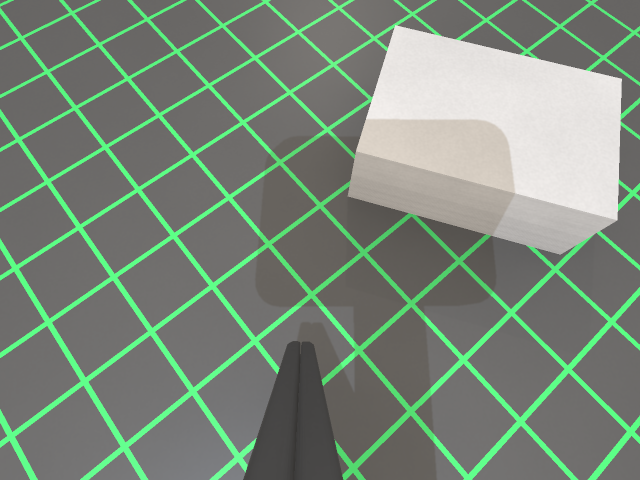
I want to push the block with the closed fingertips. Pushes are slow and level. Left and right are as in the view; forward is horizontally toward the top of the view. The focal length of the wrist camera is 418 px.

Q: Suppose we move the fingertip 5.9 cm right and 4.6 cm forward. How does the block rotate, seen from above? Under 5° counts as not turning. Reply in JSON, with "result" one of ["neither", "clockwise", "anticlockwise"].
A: {"result": "anticlockwise"}

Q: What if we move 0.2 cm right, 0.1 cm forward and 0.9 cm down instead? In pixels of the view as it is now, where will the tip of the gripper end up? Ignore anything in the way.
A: [312, 356]
